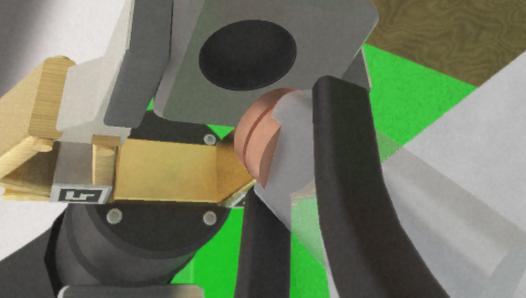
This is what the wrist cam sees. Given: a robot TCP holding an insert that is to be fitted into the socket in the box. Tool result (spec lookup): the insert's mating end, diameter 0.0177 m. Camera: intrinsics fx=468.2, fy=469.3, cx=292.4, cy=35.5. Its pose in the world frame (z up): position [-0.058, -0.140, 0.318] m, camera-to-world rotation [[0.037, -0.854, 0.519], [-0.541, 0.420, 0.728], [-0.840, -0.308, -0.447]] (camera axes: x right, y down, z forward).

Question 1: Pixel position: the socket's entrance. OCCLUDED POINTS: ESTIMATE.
[248, 57]
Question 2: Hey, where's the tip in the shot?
[271, 127]
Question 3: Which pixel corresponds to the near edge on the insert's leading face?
[261, 95]
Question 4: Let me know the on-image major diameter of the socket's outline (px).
94
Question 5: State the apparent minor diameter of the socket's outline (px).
67
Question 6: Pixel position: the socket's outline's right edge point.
[294, 48]
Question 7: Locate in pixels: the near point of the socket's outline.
[241, 22]
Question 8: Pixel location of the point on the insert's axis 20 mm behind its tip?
[342, 189]
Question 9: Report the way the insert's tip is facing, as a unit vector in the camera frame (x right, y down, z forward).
[-0.61, -0.36, 0.71]
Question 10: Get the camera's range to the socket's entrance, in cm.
10.1 cm
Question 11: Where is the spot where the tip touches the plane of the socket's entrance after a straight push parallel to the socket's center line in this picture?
[258, 63]
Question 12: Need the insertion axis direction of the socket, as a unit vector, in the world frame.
[0.93, 0.36, 0.05]
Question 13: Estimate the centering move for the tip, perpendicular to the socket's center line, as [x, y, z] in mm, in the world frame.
[0.2, -0.8, 2.9]
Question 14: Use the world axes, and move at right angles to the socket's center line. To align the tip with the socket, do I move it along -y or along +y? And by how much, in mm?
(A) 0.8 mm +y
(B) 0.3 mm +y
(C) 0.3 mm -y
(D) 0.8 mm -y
D
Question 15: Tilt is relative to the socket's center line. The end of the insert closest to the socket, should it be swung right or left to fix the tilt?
It should be swung right.
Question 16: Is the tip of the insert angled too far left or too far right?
Too far left
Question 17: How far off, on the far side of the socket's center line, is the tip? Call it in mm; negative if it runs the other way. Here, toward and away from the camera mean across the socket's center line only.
2.4
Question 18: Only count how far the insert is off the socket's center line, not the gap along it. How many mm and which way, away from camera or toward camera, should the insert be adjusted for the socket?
2.4 mm toward the camera.
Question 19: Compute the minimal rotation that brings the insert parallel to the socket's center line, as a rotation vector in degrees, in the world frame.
[-5, 15, -25]
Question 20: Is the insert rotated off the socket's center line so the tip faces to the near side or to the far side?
Far side
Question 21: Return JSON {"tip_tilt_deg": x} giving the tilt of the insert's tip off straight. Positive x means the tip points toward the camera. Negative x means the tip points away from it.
{"tip_tilt_deg": -12}
